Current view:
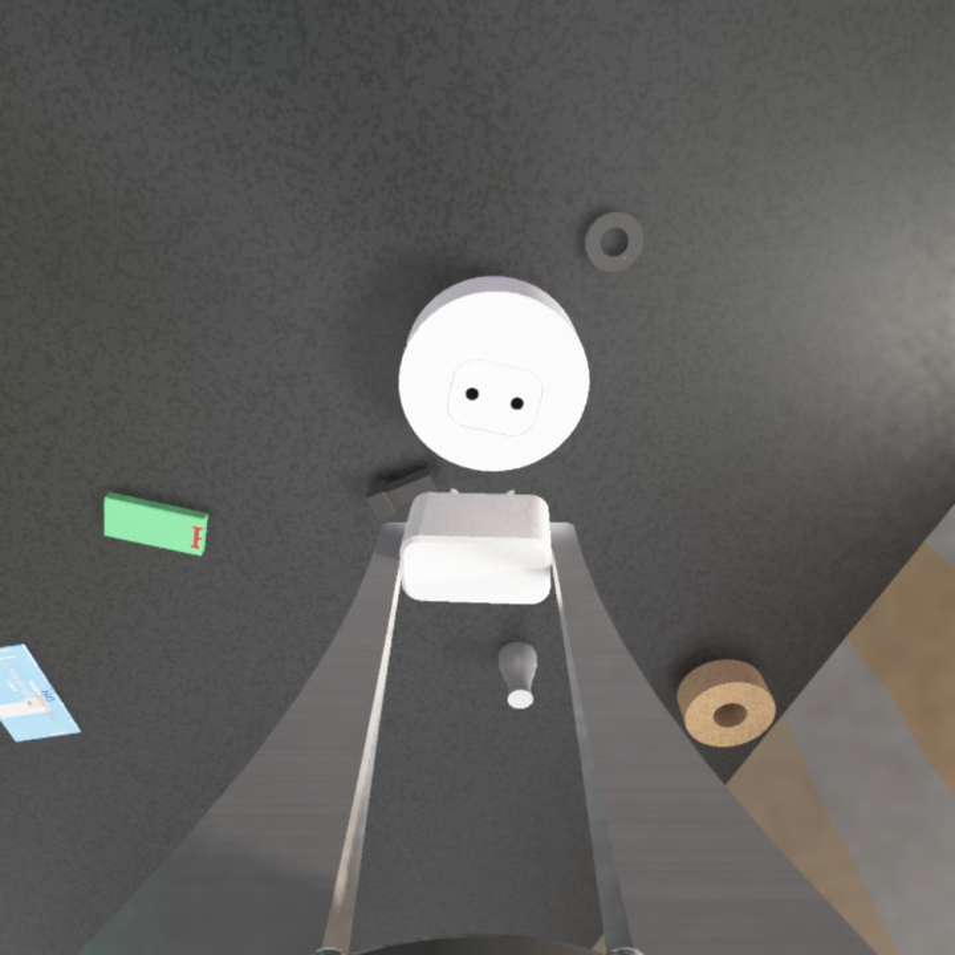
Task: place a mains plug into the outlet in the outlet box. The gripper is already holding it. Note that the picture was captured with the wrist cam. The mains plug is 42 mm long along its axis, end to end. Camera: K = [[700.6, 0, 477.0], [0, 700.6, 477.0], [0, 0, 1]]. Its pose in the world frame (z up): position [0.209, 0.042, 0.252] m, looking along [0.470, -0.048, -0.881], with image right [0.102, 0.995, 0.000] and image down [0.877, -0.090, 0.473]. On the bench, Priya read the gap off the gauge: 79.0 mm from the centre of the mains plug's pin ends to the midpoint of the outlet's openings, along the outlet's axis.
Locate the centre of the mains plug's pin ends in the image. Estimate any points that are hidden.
(482, 494)

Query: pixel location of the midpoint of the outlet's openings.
(494, 398)

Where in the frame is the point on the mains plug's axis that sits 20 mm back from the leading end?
(479, 528)

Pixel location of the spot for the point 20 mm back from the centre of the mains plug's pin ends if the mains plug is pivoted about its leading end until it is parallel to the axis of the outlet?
(482, 529)

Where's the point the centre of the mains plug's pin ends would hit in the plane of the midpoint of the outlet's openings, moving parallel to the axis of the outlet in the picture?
(481, 399)

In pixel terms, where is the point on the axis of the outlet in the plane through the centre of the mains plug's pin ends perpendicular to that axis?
(500, 493)

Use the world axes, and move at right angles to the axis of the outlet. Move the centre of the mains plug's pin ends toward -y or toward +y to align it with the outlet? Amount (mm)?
5.5 mm +y

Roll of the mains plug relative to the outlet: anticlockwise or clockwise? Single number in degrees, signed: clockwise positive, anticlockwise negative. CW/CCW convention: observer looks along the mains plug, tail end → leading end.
-13

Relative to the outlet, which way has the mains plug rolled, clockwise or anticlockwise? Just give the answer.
anticlockwise

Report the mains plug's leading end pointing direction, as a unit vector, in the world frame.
[0.02, 0.05, -1.00]

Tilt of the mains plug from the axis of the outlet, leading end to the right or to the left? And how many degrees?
3° right

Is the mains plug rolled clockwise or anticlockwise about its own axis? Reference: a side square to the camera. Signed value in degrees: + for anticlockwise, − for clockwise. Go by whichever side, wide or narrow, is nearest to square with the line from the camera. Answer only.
+5

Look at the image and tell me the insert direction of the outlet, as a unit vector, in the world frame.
[0.00, 0.00, -1.00]

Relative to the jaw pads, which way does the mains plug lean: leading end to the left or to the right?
right

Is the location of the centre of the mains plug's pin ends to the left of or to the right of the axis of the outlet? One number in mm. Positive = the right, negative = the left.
-5.5

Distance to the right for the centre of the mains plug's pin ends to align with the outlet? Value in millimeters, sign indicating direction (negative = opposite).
+5.5
